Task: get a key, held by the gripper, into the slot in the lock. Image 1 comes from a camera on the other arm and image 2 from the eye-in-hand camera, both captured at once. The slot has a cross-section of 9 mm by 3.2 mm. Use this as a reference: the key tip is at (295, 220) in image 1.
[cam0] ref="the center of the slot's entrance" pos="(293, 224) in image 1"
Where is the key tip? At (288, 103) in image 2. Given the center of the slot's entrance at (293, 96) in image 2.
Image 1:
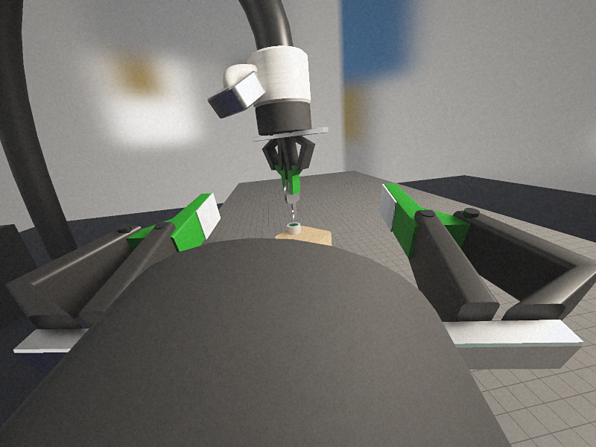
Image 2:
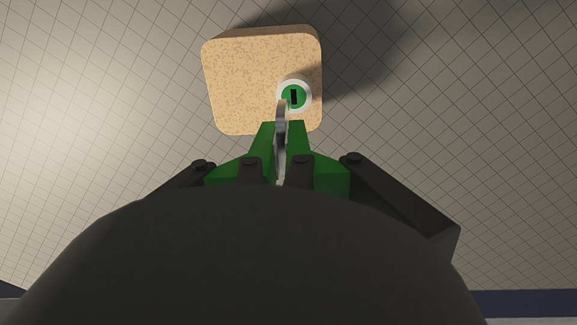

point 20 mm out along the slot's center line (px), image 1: (292, 211)
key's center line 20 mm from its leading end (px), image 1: (293, 207)
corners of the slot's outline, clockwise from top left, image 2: (290, 89), (296, 88), (297, 104), (291, 104)
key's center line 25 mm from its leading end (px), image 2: (286, 121)
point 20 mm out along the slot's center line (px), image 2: (292, 110)
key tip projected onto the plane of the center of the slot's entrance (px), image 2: (288, 99)
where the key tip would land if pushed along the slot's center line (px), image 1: (295, 224)
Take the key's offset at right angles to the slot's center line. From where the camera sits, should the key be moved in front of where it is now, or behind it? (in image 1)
behind
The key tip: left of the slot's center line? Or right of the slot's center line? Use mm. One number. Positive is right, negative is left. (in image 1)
3.0
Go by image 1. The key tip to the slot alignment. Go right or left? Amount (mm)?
3.0 mm left
